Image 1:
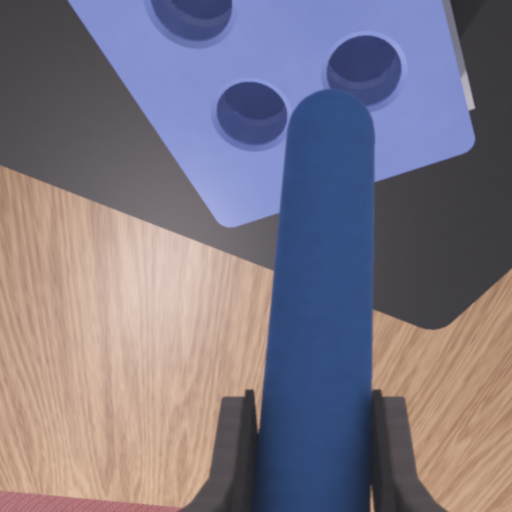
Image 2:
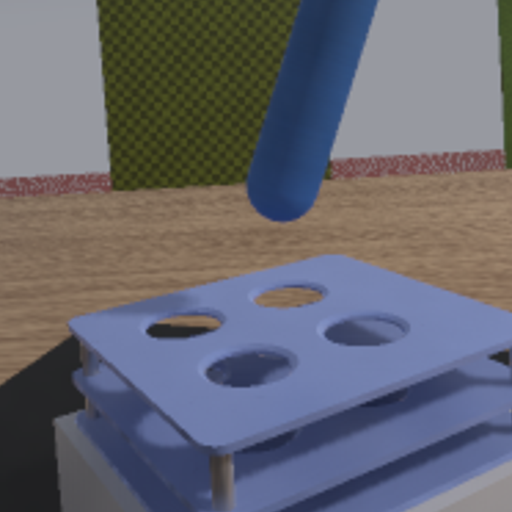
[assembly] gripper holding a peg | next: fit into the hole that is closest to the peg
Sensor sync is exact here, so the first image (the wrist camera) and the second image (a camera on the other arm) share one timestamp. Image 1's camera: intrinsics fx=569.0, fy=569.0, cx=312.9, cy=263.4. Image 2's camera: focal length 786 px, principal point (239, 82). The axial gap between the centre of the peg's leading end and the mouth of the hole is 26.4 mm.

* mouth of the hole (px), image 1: (364, 74)
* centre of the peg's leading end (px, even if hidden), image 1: (332, 101)
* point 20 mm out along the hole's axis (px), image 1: (368, 107)
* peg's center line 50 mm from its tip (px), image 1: (323, 281)
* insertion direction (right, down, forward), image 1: [0.01, -0.69, 0.72]
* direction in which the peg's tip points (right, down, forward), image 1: [0.06, -0.90, 0.43]
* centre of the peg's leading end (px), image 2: (271, 219)
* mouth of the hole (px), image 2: (288, 293)
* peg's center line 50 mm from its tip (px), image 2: (321, 58)
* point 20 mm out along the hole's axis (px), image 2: (284, 230)
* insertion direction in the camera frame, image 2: [0.07, 1.00, 0.06]
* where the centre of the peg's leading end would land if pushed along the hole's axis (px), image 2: (277, 306)
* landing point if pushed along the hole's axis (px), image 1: (331, 56)
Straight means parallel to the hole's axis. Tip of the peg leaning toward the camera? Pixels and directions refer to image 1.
Yes
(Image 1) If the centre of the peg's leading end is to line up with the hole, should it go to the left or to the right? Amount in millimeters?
right, 9.1 mm
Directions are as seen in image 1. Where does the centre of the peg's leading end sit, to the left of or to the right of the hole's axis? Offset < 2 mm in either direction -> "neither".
left
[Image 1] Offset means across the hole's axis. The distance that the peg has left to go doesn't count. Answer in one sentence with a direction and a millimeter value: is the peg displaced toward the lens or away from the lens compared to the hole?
It is displaced 6.4 mm toward the lens.
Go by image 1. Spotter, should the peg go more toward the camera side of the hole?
No
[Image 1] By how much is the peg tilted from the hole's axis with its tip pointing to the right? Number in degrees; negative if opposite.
+5
